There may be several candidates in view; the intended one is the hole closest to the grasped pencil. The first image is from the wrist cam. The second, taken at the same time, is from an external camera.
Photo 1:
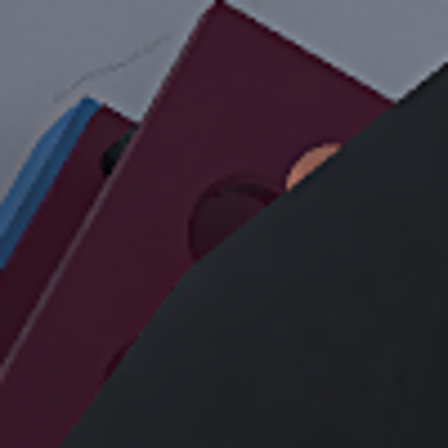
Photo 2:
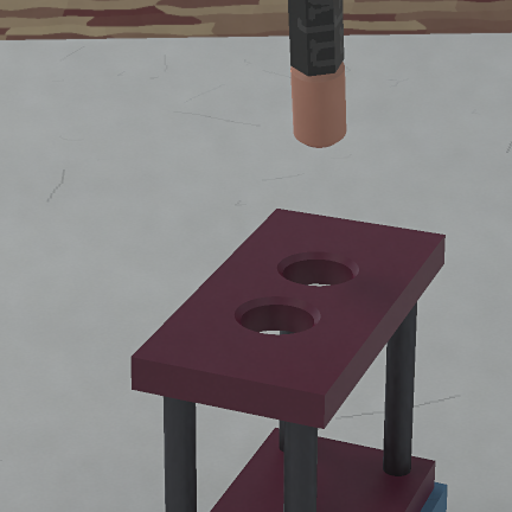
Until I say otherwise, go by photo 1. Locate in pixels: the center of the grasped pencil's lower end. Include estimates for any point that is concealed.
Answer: (326, 189)
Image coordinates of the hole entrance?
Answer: (250, 235)
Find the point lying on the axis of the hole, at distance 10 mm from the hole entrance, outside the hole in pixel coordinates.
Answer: (281, 213)
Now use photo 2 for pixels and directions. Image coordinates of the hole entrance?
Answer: (317, 268)
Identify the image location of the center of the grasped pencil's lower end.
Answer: (320, 136)
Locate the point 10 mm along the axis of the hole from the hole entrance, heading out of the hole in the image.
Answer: (318, 212)
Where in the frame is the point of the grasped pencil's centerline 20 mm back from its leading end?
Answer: (316, 29)
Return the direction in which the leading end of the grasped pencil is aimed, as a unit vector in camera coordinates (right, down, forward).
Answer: [0.09, 0.81, 0.57]
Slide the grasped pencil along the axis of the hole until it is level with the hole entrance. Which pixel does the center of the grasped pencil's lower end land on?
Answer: (317, 270)
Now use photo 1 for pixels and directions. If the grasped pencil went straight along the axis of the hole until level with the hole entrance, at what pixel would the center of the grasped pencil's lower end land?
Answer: (248, 242)
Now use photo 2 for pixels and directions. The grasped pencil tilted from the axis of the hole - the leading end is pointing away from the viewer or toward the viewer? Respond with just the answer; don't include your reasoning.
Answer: Away
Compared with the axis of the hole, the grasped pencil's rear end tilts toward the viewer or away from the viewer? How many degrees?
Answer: Toward, 13.9°
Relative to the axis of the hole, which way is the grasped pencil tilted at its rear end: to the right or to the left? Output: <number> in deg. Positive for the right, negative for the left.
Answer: -2.4
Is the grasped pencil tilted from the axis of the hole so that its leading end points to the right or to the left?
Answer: Right
